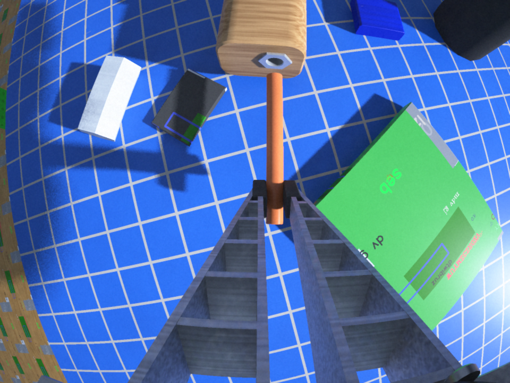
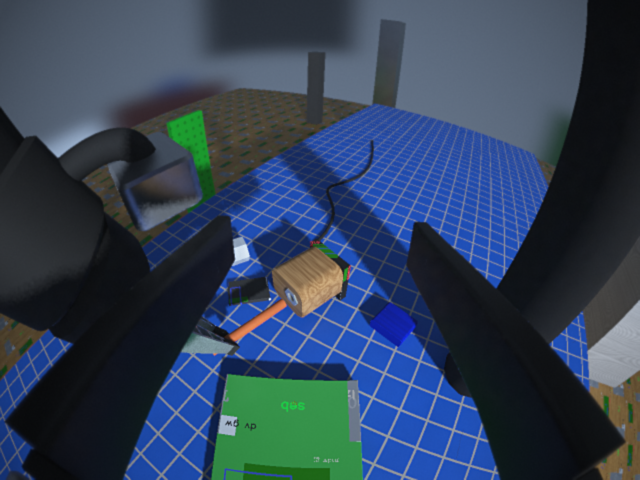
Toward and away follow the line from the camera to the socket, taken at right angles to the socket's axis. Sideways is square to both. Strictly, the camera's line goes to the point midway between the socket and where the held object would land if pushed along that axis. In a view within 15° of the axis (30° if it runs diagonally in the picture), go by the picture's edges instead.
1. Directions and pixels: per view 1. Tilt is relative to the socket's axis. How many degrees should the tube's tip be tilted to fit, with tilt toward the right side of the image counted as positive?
4°

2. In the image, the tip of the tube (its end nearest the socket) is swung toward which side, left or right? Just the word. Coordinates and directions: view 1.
left
